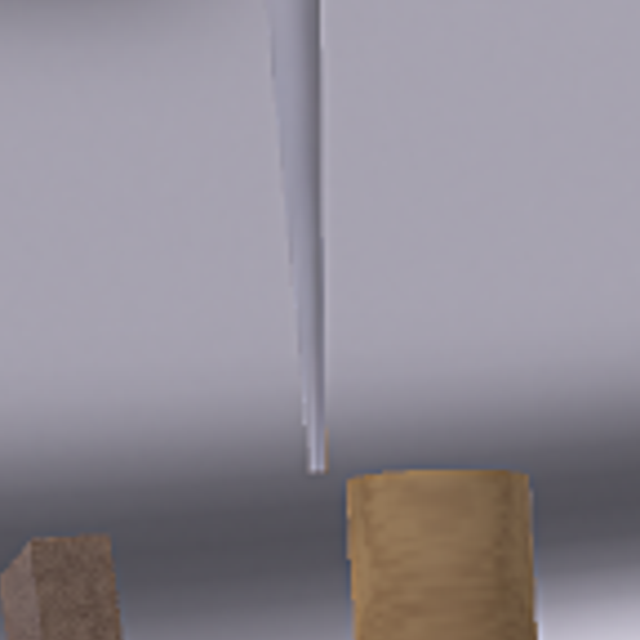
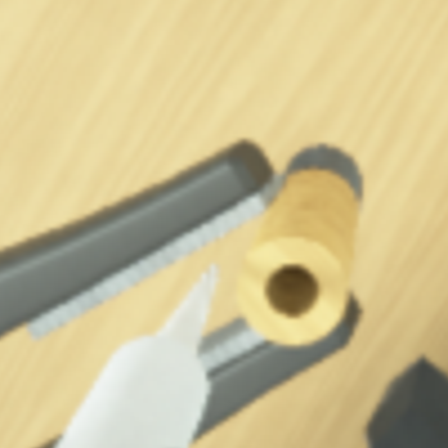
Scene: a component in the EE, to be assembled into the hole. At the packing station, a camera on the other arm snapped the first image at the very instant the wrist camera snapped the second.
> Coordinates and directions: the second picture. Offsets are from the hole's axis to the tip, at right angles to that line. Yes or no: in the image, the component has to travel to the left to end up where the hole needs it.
No
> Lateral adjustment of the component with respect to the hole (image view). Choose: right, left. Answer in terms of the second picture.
Right
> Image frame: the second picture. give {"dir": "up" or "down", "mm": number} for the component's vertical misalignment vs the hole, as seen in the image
{"dir": "up", "mm": 2.7}
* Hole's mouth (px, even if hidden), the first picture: (438, 479)
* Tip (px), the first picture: (318, 473)
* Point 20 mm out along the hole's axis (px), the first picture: (422, 182)
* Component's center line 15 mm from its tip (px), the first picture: (305, 239)
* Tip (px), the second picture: (215, 267)
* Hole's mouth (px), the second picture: (292, 290)
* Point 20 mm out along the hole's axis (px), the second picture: (280, 333)
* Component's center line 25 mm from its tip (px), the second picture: (189, 320)
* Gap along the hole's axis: 0.2 mm
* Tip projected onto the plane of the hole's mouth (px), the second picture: (215, 267)
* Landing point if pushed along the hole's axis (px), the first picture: (318, 475)
